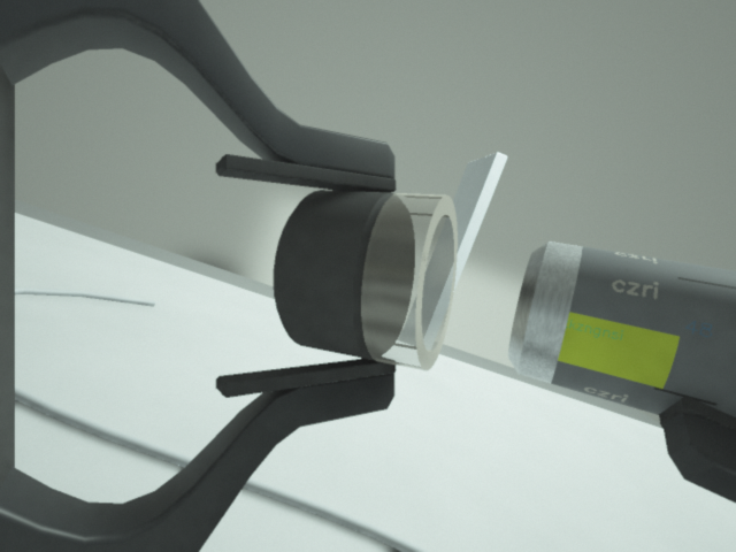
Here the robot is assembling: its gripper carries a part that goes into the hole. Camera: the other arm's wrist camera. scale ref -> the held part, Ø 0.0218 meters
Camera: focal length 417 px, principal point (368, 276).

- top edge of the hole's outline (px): (448, 215)
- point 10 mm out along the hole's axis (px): (502, 291)
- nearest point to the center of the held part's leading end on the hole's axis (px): (522, 293)
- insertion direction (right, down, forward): [-0.92, -0.11, 0.36]
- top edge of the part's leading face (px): (533, 251)
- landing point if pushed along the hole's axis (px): (442, 294)

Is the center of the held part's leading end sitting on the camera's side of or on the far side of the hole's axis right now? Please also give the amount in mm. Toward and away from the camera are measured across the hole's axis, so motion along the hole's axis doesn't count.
3 mm to the far side
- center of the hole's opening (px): (440, 283)
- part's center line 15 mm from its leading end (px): (626, 328)

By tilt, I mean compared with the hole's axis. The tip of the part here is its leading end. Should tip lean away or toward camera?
toward
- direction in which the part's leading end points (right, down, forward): [-0.89, -0.21, 0.41]
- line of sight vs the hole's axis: 79°
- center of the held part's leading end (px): (521, 305)

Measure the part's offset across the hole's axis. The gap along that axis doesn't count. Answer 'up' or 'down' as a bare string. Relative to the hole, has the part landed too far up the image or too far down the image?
down

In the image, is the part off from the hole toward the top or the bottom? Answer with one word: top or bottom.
bottom
